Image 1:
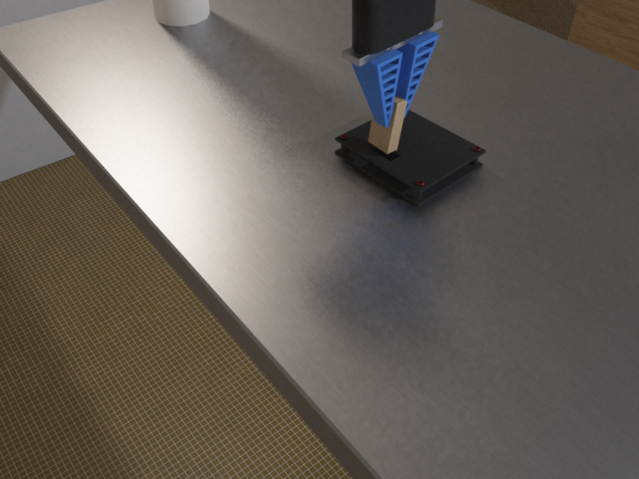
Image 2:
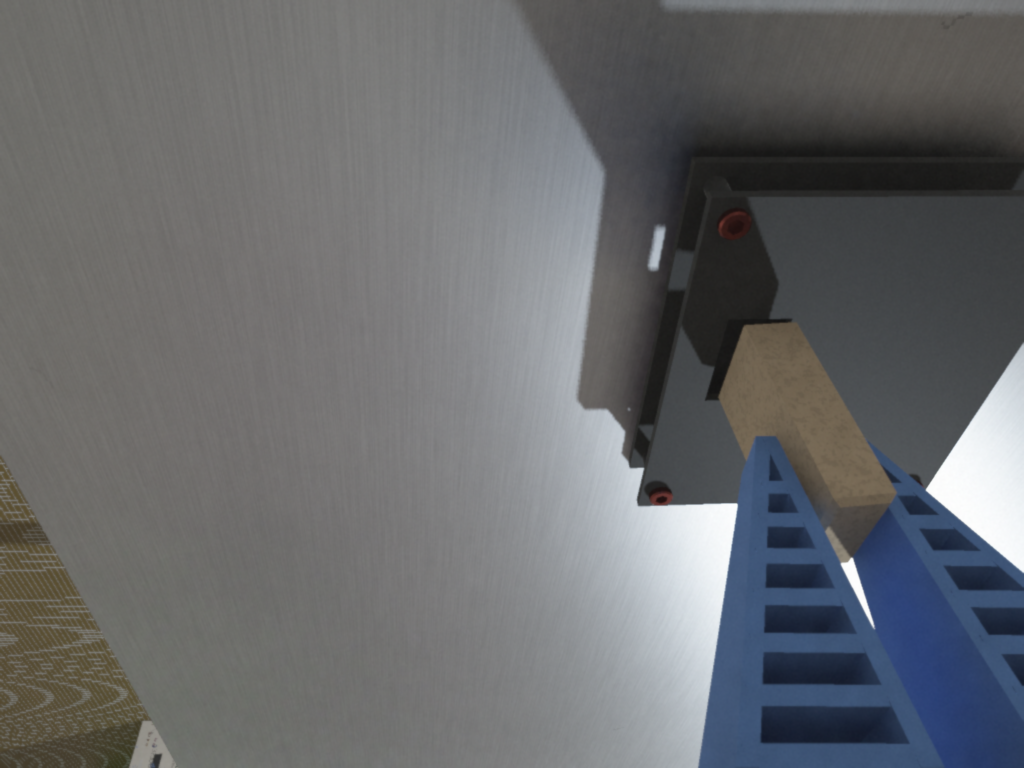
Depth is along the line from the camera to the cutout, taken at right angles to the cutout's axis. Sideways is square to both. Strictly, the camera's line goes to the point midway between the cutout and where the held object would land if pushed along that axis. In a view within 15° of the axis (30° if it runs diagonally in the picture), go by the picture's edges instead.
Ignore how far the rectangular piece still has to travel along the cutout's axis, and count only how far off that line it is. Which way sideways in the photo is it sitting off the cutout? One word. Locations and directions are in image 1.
left
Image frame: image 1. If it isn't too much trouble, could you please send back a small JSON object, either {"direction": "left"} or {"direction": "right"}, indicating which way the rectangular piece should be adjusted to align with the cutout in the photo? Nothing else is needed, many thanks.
{"direction": "right"}
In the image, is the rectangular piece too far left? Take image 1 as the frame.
Yes
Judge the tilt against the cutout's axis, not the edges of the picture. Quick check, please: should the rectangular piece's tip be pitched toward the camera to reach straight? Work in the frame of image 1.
No
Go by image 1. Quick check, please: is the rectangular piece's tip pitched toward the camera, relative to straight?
Yes
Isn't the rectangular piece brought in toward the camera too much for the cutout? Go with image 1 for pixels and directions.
No
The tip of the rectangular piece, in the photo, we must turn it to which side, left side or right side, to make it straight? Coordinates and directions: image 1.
right
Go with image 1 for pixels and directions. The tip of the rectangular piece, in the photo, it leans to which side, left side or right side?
left
